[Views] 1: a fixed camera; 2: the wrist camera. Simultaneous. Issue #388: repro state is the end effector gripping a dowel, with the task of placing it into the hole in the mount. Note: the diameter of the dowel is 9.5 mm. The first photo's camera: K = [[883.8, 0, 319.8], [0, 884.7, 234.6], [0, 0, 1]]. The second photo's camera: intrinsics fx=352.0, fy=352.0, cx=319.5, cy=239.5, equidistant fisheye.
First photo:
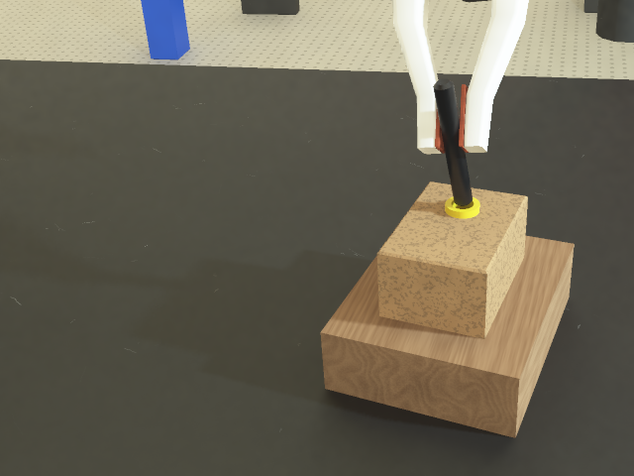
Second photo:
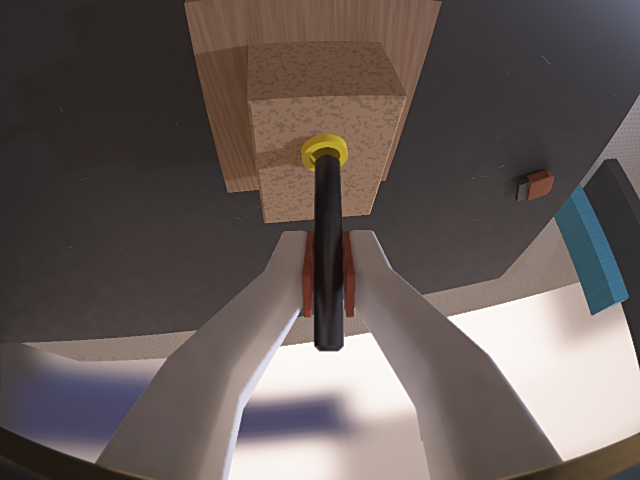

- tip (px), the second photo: (327, 159)
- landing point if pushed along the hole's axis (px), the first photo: (463, 203)

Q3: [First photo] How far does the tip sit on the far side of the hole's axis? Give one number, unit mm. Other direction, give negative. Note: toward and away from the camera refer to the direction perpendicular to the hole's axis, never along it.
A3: -0.3
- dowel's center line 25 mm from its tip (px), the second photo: (328, 221)
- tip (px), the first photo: (463, 202)
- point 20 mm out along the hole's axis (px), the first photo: (463, 168)

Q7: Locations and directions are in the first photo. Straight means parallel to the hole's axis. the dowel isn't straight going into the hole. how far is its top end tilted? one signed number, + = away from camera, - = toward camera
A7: -5.6°
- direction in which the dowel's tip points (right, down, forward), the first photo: [0.23, 0.79, 0.56]
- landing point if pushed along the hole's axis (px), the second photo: (327, 157)
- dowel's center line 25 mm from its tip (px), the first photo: (456, 160)
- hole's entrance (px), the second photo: (325, 157)
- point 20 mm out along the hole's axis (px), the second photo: (333, 201)
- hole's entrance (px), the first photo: (462, 203)

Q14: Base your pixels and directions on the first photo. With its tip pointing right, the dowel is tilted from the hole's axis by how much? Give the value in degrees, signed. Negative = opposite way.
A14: 9.0

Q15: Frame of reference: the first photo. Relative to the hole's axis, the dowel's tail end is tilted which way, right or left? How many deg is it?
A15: 9.0° left

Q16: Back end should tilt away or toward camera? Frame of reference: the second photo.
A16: toward

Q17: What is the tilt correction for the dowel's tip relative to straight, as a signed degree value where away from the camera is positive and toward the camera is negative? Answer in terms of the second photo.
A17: +6.4°
